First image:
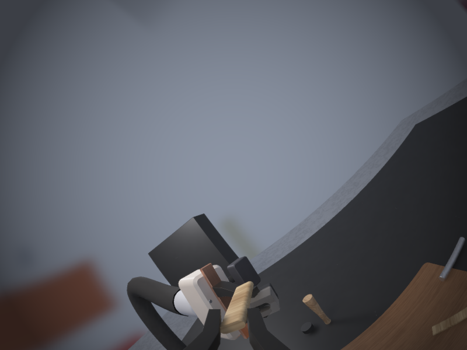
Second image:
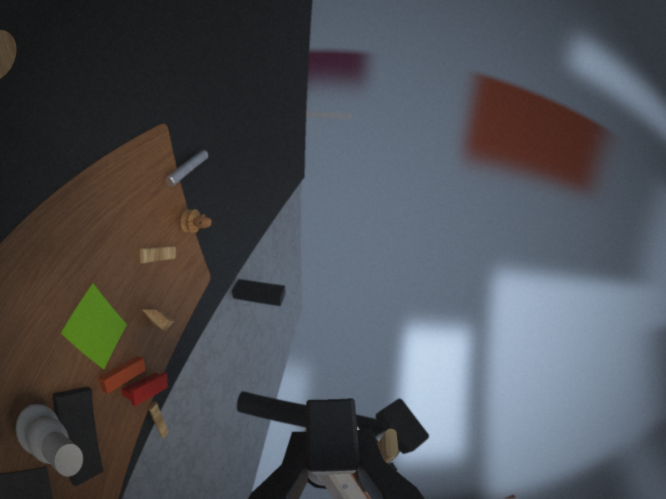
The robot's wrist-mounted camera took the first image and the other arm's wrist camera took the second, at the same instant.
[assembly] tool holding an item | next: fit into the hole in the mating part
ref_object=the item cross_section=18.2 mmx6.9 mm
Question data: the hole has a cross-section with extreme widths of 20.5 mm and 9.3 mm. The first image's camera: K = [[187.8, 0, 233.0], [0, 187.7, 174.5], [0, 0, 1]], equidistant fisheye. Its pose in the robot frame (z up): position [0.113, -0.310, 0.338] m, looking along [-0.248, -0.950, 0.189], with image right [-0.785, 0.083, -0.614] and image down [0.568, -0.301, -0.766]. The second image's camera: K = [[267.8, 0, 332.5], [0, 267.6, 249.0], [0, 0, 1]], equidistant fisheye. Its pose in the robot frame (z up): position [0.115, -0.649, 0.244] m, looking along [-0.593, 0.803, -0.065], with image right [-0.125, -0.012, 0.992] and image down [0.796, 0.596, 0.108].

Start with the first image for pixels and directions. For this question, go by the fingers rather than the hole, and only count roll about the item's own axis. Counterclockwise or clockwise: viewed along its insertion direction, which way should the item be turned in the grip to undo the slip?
It should be turned clockwise in the grip.

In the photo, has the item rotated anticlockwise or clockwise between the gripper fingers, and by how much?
It has rotated 30° anticlockwise between the fingers.

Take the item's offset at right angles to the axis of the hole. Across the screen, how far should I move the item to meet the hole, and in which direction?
18.7 mm to the right

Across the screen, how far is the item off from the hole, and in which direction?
18.7 mm to the left

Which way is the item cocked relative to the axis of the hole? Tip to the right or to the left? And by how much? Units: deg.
1° right

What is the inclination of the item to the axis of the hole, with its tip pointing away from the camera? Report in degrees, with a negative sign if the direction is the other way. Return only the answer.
-1

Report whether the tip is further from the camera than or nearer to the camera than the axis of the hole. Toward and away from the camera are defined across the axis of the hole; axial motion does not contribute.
Nearer

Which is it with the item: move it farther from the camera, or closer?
Move it farther from the camera, 27.8 mm.
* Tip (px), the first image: (244, 287)
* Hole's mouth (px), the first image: (260, 308)
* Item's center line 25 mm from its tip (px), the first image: (241, 298)
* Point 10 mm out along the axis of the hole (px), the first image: (260, 313)
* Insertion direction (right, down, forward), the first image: [0.16, 0.18, 0.97]
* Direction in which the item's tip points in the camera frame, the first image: [0.17, 0.17, 0.97]
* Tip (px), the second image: (391, 442)
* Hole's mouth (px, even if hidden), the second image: (332, 445)
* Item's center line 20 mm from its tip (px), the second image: (385, 448)
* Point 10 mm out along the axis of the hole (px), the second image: (332, 448)
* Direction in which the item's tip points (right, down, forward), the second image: [0.00, -0.80, -0.60]
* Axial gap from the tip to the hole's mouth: 8.8 mm
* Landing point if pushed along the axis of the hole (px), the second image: (394, 440)
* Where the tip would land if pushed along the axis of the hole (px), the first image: (245, 283)

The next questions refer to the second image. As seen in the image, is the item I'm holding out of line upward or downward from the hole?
upward
